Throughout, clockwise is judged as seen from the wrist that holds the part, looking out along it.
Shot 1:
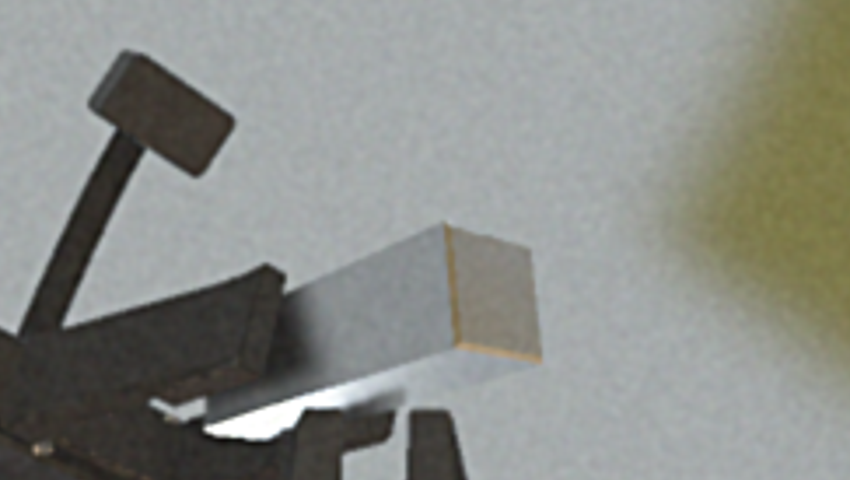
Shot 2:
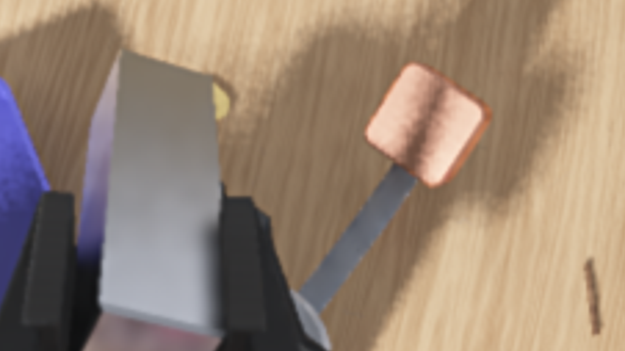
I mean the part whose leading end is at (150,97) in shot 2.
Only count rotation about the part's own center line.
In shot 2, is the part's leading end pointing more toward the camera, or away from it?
away

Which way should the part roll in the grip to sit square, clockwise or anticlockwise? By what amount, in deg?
18° anticlockwise
